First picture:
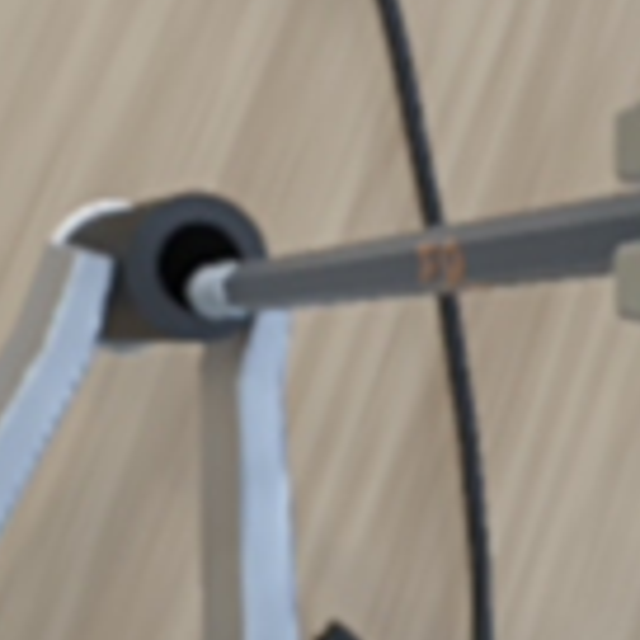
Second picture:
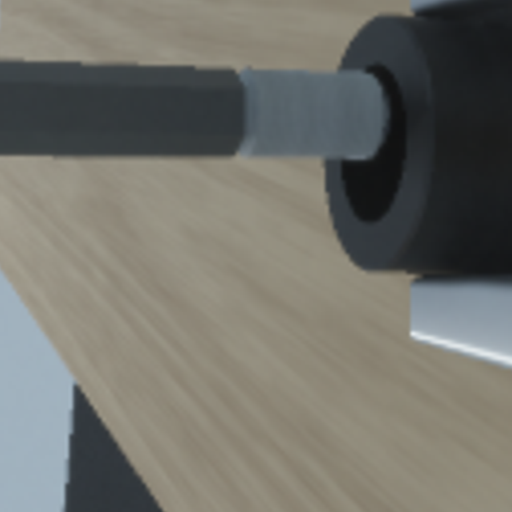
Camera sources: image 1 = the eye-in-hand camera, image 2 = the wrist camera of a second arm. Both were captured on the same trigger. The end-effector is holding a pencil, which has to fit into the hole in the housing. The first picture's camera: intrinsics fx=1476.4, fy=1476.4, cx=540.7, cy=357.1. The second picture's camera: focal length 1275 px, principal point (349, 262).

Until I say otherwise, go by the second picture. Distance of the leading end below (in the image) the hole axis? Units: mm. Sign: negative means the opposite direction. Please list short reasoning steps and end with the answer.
Leading end at (375, 116), hole at (371, 144)
Gap along the axis ≈ 1.4 mm
Pushed straight in, it lands at (389, 117)
Its miss has a component of 28.2 px toward the top of the picture
Scale that way ≈ 10.63 px/mm
Offset = 28.2 / 10.63 = 2.7 mm
Answer: -2.7
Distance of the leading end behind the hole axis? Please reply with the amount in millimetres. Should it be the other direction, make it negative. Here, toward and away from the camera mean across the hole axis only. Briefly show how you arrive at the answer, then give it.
The second picture: leading end at (375, 116), hole at (371, 144)
The first picture: leading end at (212, 292), hole at (200, 267)
Let g be the gap along the axis, d the offset away from the second picture's camera, and s the offset downward in the second picture
s ≈ -2.7 mm
In the second picture it looks -0.2 mm out along the axis: 0.91 g + 0.42 d = -0.2
In the first picture it looks 4.4 mm across the axis (down is positive): -0.9 d - 0.44 s = 4.4
Solving: g = 1.4 mm, d = -3.6 mm
Answer: -3.6
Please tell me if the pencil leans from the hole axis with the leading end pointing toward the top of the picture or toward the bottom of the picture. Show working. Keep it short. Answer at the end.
Leading end at (375, 116)
20 mm back along its center line: (167, 111)
If it were straight, that would be at (167, 102)
The difference has a component of 9.4 px toward the bottom of the picture
At about 11.63 px/mm, that's 9.4 / 11.63 = 0.8 mm
Its rear end leans asin(0.8 / 20) = 2° that way, so its leading end points toward the top of the picture
Answer: Up
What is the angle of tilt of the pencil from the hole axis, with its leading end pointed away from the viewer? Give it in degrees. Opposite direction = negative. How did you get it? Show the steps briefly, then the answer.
If it were straight, the pencil would be seen about 65° from end-on
It's seen about 66° from end-on
Its rear end leans 66 - 65 = 1° away from the viewer, so its leading end points toward the viewer
Answer: -1
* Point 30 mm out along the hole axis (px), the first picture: (277, 257)
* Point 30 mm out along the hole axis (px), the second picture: (59, 126)
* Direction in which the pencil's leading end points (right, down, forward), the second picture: [0.92, -0.03, 0.40]
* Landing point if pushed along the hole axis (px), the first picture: (209, 293)
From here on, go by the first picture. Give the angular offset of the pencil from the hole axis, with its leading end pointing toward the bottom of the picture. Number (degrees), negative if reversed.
1
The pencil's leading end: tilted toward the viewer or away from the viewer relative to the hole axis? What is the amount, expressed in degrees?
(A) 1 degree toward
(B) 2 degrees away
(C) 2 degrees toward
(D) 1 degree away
B
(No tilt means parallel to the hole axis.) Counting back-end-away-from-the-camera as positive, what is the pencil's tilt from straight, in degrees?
-2 degrees
